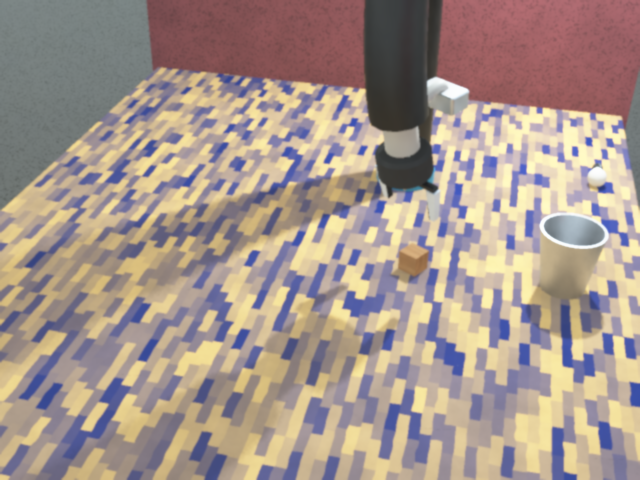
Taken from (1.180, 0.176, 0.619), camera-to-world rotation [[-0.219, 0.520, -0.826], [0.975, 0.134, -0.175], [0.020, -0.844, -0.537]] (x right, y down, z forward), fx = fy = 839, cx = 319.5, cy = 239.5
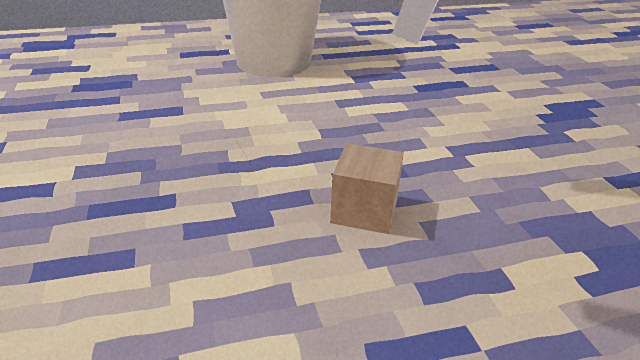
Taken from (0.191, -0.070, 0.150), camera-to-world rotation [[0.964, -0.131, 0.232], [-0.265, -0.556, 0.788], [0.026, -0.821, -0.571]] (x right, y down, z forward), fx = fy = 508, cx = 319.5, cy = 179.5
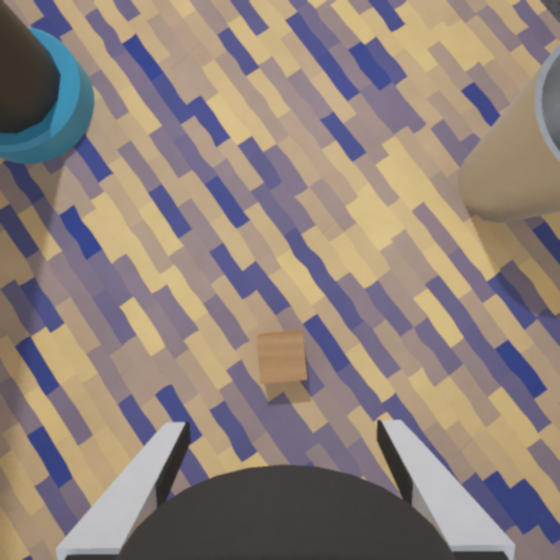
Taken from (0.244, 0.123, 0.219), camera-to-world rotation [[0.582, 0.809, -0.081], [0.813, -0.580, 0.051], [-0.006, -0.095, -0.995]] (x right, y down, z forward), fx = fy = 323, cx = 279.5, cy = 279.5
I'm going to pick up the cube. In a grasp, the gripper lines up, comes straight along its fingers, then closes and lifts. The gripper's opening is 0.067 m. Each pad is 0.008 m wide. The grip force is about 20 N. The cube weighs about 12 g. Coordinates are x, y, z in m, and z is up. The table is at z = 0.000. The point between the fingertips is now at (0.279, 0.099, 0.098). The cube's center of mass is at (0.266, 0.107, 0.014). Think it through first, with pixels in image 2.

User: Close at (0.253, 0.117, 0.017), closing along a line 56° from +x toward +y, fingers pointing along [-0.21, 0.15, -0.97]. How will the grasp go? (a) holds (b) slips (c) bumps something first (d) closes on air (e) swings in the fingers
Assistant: Open fingertips: (310, 215) and (354, 139)
Their height above the table: 0.017 m
Way in: clear.
The fingers overlap it by 0.012 m from their tips.
Width at the pads: 0.027 m
Once gripped, the pads press on it head-on.
Weight: about 12 g
Center of mass: (367, 187)
The pads can hold that.
Answer: a
